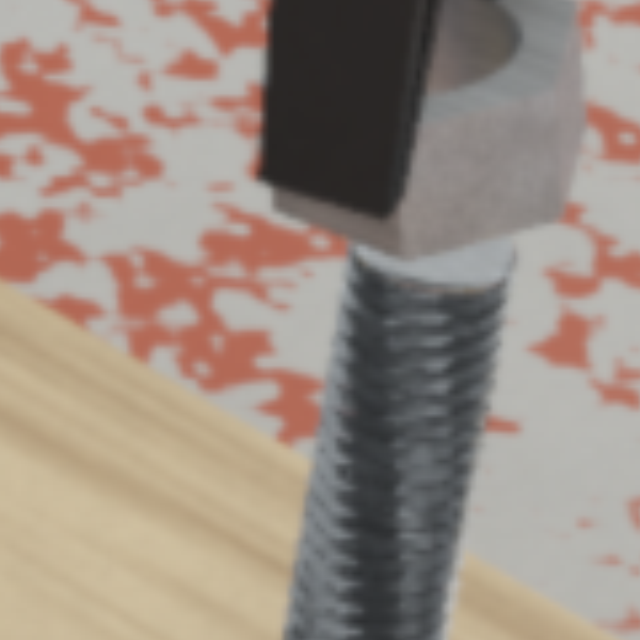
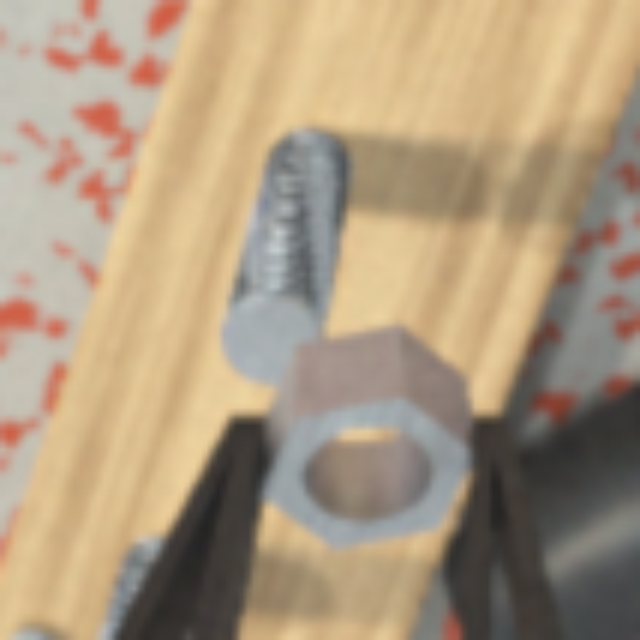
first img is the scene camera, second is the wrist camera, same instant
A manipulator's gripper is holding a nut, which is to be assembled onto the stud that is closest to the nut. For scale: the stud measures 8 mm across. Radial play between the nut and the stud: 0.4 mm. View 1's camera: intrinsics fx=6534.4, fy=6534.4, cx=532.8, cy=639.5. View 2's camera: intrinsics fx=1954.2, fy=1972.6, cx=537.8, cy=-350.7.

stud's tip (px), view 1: (434, 239)
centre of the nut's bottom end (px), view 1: (431, 173)
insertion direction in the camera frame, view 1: [-0.16, 0.81, 0.57]
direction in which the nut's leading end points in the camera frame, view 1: [0.06, 0.80, 0.60]
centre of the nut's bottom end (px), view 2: (366, 396)
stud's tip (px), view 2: (271, 342)
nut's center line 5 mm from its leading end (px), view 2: (367, 453)
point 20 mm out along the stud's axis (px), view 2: (230, 526)
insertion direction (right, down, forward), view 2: [0.00, -0.25, 0.97]
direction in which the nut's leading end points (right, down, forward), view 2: [-0.09, -0.44, 0.89]
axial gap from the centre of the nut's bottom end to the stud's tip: 8 mm
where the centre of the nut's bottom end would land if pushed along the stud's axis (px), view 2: (376, 328)
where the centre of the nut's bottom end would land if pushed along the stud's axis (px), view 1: (404, 329)
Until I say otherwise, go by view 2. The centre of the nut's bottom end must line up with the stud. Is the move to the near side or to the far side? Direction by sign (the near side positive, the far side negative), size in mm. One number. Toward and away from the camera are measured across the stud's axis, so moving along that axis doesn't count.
-3
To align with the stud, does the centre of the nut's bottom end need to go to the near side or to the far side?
far side
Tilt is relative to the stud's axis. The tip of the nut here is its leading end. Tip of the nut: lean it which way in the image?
Right
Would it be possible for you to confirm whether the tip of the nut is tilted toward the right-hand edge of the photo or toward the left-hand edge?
It is tilted toward the left-hand edge.
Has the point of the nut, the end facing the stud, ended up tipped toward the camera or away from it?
Toward the camera
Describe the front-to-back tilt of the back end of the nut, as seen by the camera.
Leaning away from the camera
